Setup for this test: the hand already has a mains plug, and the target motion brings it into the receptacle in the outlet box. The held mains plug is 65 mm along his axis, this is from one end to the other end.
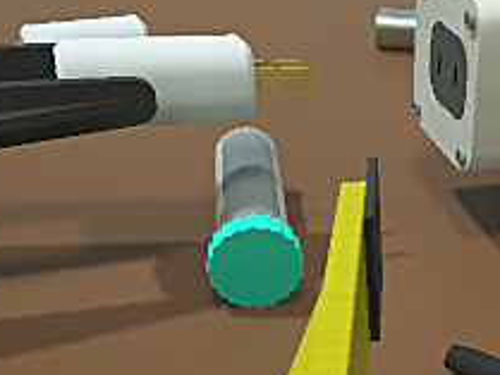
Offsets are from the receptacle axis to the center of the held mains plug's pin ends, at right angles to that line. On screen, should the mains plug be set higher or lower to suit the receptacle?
lower
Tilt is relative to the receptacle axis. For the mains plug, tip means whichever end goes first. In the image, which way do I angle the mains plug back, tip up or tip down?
Tip up
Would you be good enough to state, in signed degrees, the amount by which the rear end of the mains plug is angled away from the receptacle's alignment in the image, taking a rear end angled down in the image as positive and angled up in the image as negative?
-2°
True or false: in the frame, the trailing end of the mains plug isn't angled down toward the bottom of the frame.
True
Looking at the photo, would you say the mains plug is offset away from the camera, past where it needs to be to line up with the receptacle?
Yes
